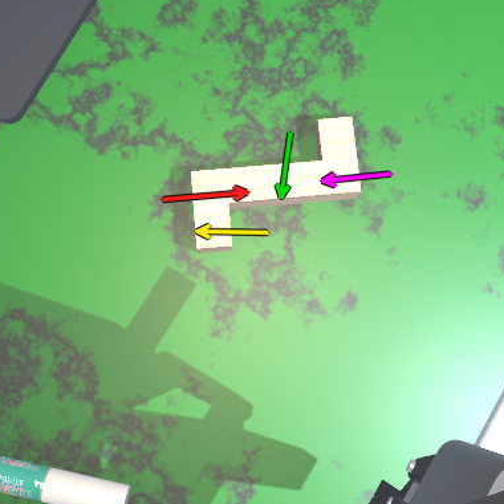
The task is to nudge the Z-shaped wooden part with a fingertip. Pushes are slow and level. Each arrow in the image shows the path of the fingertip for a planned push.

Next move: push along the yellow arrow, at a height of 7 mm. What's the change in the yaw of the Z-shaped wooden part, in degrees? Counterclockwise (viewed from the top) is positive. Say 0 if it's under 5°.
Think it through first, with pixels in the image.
The push goes from (266, 232) to (197, 231).
In the image, it goes mostly left.
The center of mass is at (274, 185).
The push's line passes below the center of mass.
Pushing left, below the center of mass, turns it clockwise.
Answer: -17
